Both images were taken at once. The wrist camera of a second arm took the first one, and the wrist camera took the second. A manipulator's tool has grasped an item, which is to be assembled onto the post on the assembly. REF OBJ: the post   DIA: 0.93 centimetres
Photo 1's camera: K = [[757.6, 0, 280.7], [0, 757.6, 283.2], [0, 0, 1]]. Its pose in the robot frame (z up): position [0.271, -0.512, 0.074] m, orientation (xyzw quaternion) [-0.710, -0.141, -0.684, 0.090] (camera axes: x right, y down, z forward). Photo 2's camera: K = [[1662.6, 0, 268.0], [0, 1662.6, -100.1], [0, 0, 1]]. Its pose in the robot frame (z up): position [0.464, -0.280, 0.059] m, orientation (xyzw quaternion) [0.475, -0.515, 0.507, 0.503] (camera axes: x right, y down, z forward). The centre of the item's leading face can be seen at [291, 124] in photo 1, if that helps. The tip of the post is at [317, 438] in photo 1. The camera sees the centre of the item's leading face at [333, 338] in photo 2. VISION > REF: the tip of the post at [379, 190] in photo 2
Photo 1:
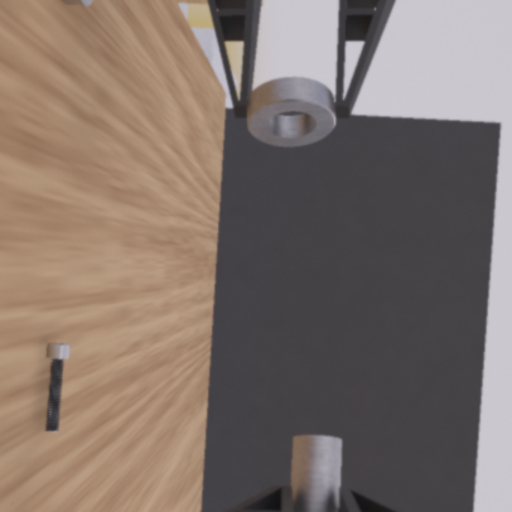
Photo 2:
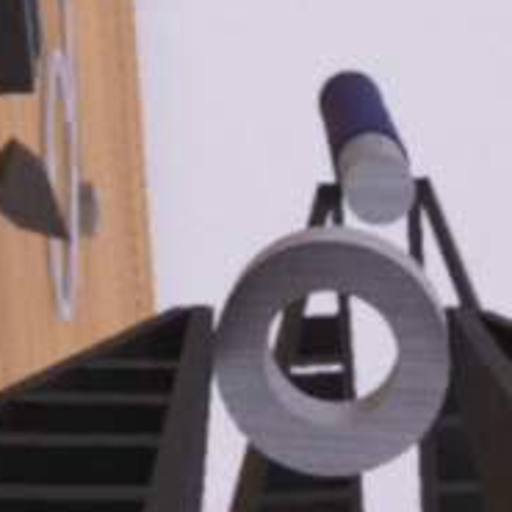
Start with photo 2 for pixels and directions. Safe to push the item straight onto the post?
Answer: No. Swing the item's tail end 5° right, pivoting on its leading end. Shift the item 8.9 mm right and 1.8 mm toward the bottom of the picture. Then slide it straight on.
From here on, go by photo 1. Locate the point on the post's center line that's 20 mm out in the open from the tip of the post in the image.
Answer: [321, 337]
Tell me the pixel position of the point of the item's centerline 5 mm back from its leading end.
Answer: [290, 105]
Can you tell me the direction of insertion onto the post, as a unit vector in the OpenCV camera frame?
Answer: [-0.06, 0.94, -0.32]
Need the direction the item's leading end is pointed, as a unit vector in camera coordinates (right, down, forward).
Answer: [0.03, 0.94, -0.34]
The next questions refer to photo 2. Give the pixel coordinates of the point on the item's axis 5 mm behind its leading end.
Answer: [330, 355]
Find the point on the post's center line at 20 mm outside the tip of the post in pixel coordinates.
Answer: [391, 226]
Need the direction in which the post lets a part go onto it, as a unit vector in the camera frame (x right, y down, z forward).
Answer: [0.00, -0.04, 1.00]
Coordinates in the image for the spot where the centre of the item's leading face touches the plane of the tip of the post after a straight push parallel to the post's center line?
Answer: [310, 176]
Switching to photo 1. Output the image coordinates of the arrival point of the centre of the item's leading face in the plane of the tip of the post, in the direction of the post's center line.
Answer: [272, 437]
